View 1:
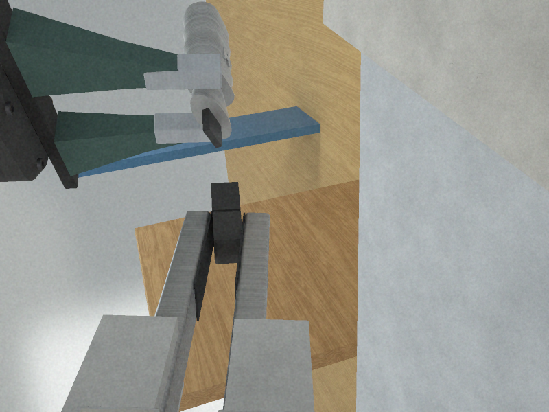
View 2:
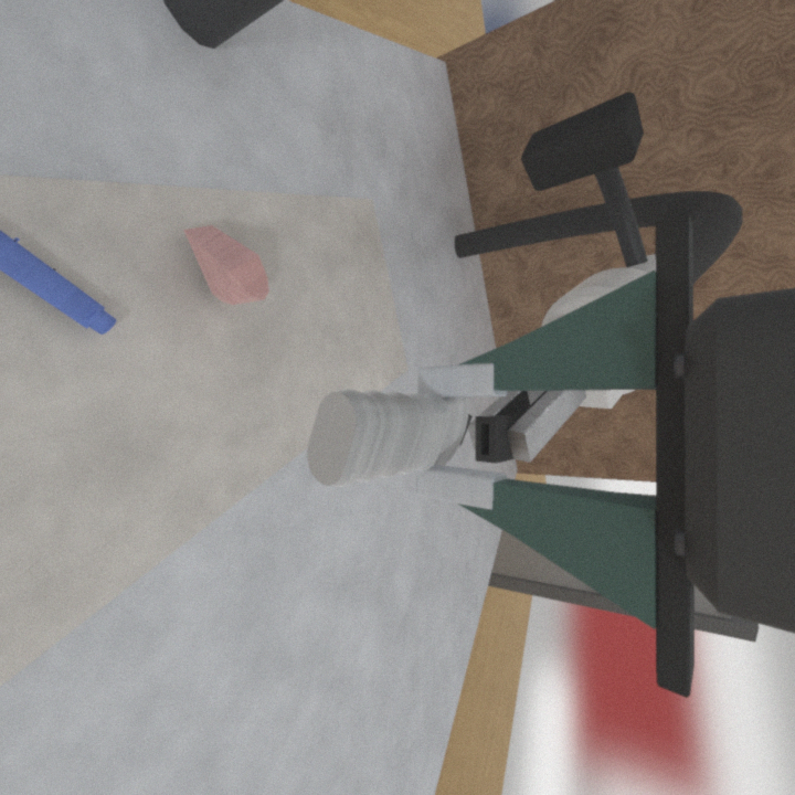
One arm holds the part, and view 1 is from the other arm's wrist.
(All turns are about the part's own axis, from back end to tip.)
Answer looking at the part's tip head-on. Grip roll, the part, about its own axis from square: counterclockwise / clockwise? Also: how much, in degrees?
Counterclockwise, 23 degrees
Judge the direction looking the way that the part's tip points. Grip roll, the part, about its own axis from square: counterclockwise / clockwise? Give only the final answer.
Clockwise
